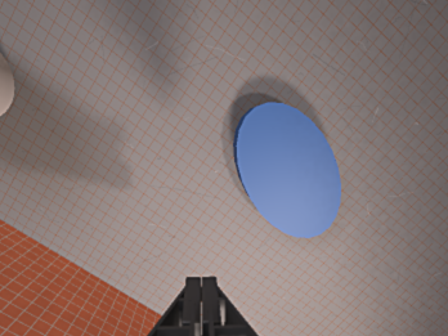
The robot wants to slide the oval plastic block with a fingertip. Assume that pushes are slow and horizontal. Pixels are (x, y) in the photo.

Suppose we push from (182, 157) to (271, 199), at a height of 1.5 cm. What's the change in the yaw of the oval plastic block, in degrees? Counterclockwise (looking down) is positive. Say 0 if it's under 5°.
18
